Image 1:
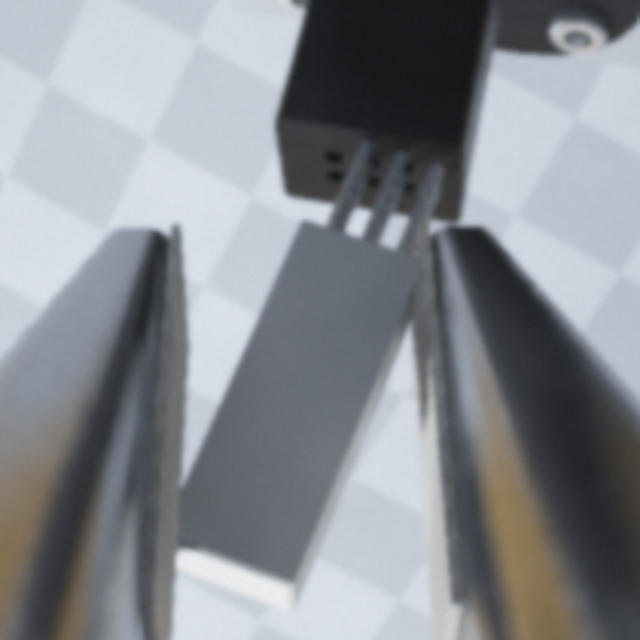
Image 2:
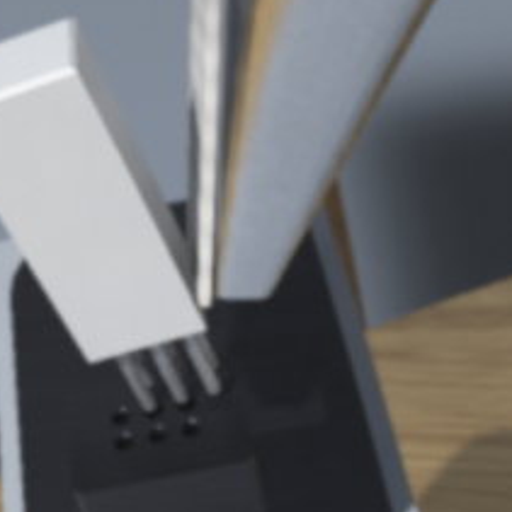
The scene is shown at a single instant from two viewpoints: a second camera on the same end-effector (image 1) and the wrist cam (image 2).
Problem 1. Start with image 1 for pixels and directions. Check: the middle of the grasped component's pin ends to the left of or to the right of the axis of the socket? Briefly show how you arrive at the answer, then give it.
Tip at [401, 165], socket at [370, 172]
Gap along the axis ≈ 0.6 mm
Pushed straight in, it lands at [403, 158]
Its miss has a component of 28.9 px to the right
Scale that way ≈ 14.13 px/mm
Offset = 28.9 / 14.13 = 2.0 mm
Answer: right
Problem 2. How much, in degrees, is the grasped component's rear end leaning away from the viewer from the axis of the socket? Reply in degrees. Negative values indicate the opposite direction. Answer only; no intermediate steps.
1
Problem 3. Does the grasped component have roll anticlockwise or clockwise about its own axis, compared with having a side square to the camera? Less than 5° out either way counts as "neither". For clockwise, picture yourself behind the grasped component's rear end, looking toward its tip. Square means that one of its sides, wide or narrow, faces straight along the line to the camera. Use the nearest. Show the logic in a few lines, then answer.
Across its tip, its midline runs from [362, 152] to [440, 178]
Square to the camera, that would run from [363, 149] to [439, 181]
So it's rolled about 9° anticlockwise
Answer: anticlockwise
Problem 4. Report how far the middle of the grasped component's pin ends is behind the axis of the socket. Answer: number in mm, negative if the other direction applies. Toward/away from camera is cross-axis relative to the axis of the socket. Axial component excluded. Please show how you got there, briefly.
Image 1: tip at [401, 165], socket at [370, 172]
Image 2: tip at [181, 384], socket at [155, 422]
Let g be the gap along the axis, d the offset away from image 1's camera, and s the offset to the right in image 1
s ≈ 2.0 mm
In image 1 it looks -1.0 mm out along the axis: 0.86 g + 0.51 d - 0.01 s = -1.0
In image 2 it looks 2.2 mm out along the axis: 0.67 g - 0.73 d - 0.18 s = 2.2
Solving: g = 0.6 mm, d = -2.9 mm
Answer: -2.9
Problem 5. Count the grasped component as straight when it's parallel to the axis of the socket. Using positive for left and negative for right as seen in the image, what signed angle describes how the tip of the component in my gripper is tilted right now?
-9°
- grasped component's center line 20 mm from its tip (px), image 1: [296, 415]
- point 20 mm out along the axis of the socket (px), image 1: [310, 427]
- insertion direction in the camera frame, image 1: [0.21, -0.83, 0.52]
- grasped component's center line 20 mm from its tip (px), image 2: [80, 198]
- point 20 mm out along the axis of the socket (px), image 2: [95, 225]
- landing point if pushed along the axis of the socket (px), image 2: [182, 390]
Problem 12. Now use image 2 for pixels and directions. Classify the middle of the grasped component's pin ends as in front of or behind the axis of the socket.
behind
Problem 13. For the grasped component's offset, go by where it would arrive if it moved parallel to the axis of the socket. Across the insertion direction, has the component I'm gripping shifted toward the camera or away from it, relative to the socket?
It has shifted away from the camera.
